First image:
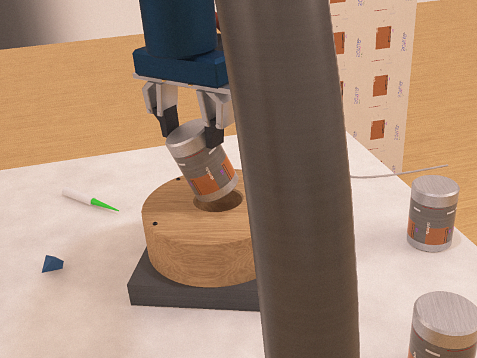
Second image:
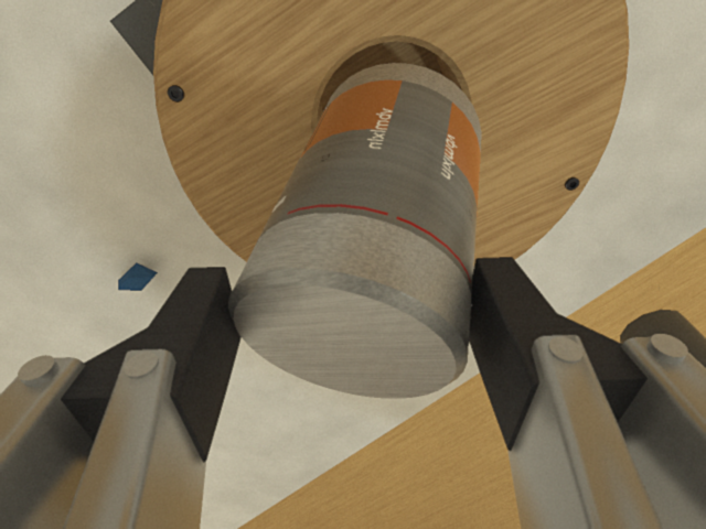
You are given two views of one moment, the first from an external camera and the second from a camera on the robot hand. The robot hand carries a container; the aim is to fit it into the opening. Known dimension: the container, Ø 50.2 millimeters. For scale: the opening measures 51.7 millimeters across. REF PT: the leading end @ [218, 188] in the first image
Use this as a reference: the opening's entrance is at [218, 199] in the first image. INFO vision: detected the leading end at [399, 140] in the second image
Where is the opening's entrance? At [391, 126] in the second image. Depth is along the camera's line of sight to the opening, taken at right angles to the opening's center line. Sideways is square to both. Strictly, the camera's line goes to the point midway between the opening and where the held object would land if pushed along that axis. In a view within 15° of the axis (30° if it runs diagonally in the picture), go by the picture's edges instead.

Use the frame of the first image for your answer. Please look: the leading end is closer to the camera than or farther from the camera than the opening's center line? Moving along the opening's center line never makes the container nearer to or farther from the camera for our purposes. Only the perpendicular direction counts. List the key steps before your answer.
The first image: leading end at [218, 188], opening at [218, 199]
The second image: leading end at [399, 140], opening at [391, 126]
Let g be the gap along the axis, d the offset away from the first image's camera, and s the offset to the right in the first image
s ≈ 1.0 mm
In the first image it looks 11.4 mm out along the axis: 0.87 g + 0.49 d = 11.4
In the second image it looks 4.6 mm out along the axis: 0.32 g - 0.88 d - 0.34 s = 4.6
Solving: g = 13.5 mm, d = -0.7 mm
=> closer

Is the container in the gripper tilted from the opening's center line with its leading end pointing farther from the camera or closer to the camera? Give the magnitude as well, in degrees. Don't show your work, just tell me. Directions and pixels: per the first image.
farther, 1°

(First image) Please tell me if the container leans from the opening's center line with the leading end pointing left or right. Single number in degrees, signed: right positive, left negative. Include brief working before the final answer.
Leading end at [218, 188]
50 mm back along its center line: [197, 151]
If it were straight, that would be at [214, 146]
The difference has a component of 17.3 px left
At about 0.96 px/mm, that's 17.3 / 0.96 = 18.0 mm
Its rear end leans asin(18.0 / 50) = 21° that way, so its leading end points right
=> 21

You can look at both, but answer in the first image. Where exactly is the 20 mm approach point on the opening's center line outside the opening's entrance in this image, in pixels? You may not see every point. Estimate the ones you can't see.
[216, 182]

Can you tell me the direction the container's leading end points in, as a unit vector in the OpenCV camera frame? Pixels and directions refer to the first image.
[0.42, 0.78, 0.47]

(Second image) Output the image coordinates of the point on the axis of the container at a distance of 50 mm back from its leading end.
[366, 258]

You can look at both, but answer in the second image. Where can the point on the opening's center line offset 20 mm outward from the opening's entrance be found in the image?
[398, 147]

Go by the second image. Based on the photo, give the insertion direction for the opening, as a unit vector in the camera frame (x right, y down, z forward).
[-0.02, -0.60, 0.80]

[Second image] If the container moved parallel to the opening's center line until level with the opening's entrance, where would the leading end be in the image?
[394, 126]

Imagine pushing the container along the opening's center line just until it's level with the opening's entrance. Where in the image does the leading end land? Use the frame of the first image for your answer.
[219, 199]
